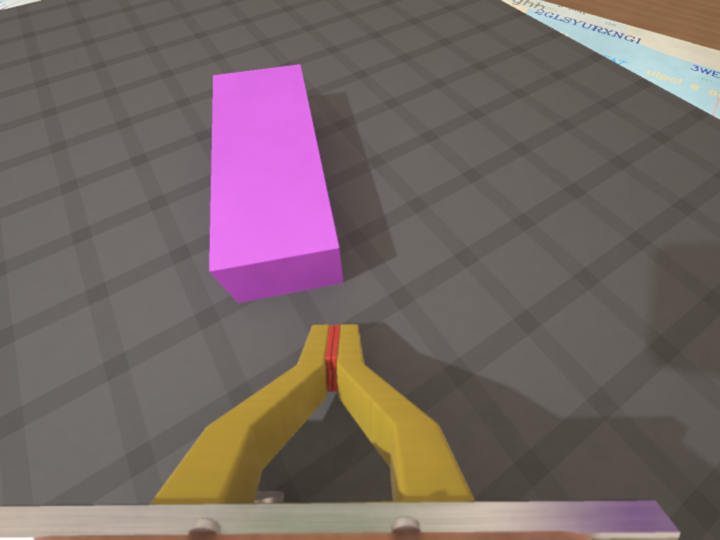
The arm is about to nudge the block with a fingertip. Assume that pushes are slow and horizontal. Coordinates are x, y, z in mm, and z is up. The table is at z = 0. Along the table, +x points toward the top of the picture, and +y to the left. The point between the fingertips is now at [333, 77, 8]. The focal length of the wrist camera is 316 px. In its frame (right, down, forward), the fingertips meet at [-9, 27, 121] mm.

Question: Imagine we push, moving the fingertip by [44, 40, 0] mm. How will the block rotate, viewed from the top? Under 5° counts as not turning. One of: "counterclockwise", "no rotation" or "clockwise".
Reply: clockwise

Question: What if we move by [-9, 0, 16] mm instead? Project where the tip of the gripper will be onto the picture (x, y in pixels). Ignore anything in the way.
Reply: [331, 355]

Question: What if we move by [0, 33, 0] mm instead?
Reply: [251, 341]

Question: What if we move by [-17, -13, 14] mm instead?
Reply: [370, 380]

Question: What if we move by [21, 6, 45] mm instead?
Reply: [307, 225]
